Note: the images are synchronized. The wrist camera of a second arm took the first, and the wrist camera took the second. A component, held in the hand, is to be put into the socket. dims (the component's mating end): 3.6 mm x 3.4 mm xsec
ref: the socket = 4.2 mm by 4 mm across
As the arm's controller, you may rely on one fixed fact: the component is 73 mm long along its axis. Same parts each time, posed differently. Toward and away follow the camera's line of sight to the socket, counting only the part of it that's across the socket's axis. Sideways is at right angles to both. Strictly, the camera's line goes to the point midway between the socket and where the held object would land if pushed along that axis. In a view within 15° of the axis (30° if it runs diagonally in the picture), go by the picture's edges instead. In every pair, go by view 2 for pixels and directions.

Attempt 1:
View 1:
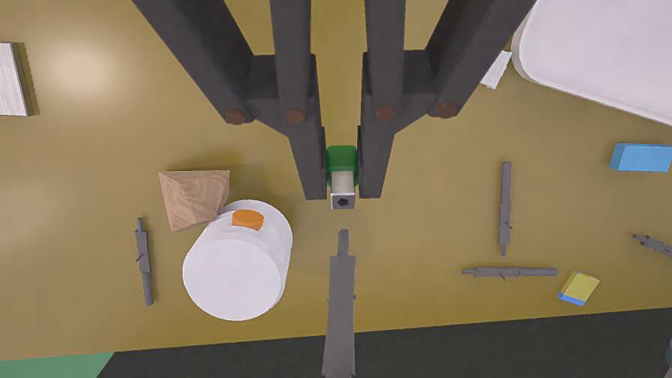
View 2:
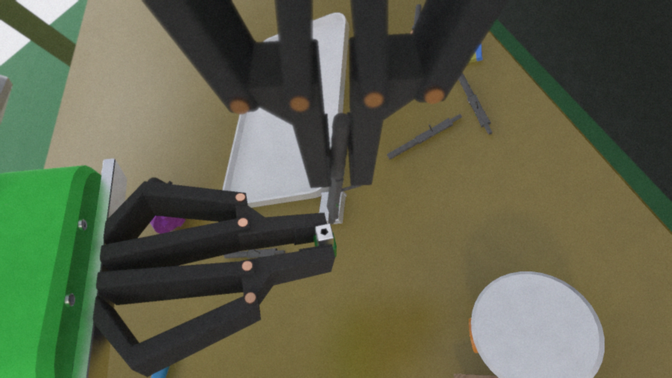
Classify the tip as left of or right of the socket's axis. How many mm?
3.8 mm right
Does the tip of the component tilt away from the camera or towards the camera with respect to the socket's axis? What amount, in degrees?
3° away

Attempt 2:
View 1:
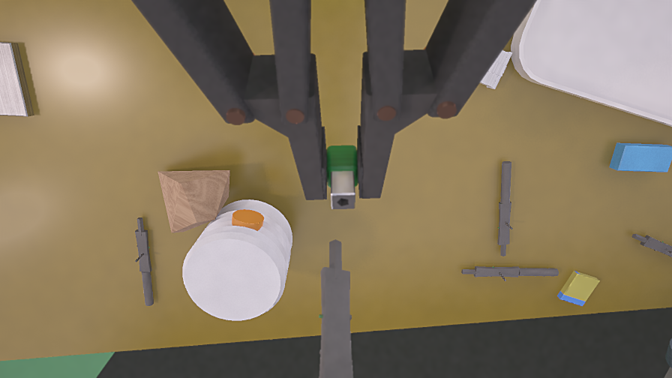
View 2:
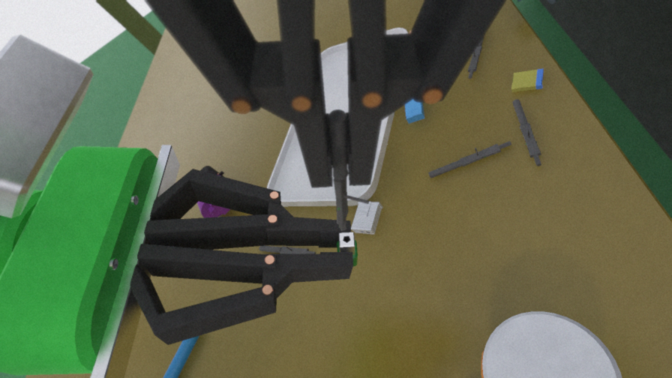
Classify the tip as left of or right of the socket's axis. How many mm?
1.5 mm left
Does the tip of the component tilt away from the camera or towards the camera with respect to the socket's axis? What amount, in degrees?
0°

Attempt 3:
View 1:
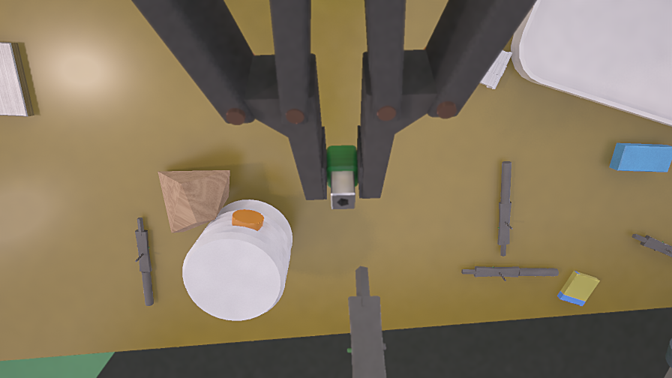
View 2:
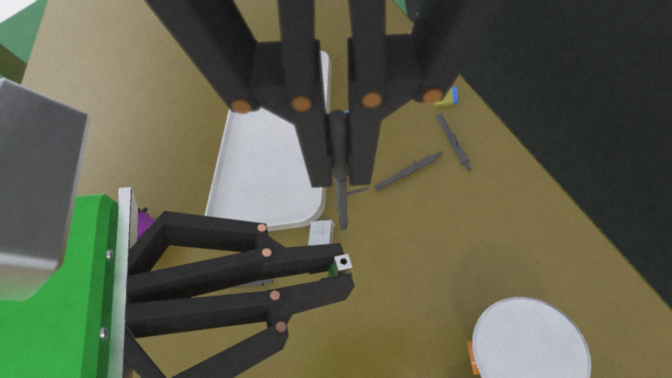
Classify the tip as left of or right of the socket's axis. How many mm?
4.5 mm left
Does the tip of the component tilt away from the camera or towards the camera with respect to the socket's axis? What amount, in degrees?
5° away

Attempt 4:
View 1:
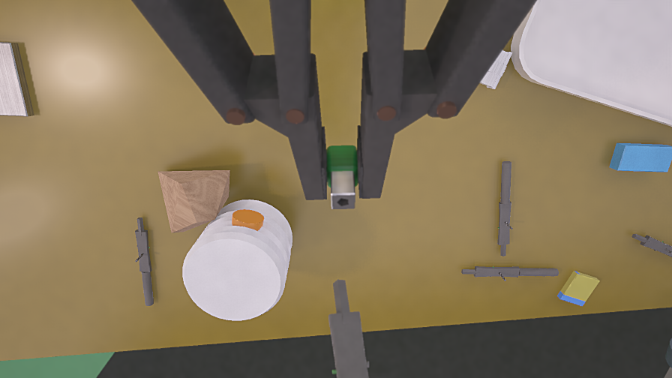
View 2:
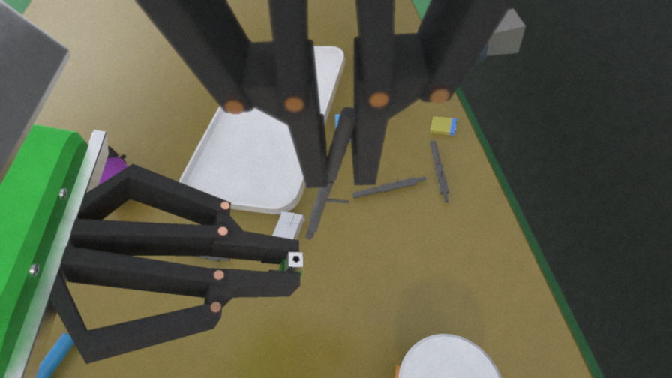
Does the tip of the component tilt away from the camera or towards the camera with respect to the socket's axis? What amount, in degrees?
4° towards

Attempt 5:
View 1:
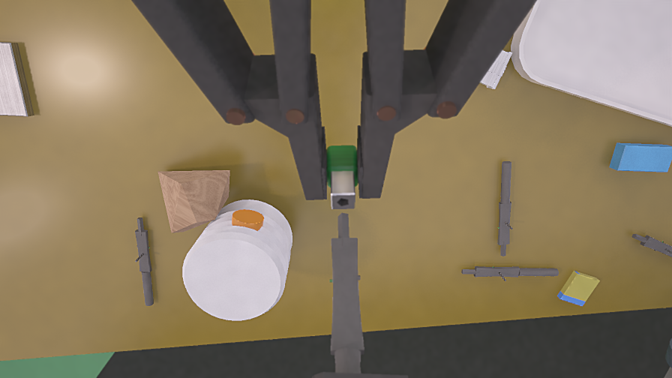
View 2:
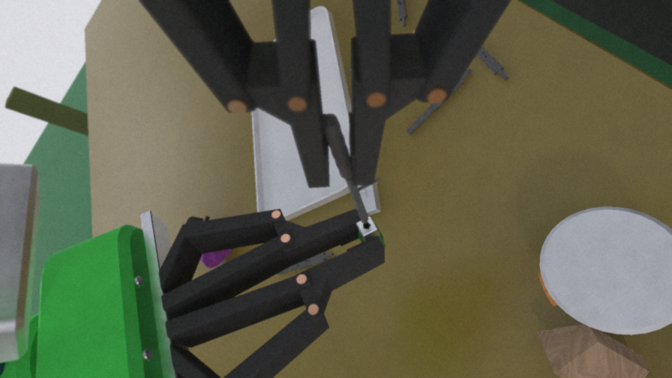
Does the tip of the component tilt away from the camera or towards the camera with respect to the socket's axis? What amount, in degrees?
0°
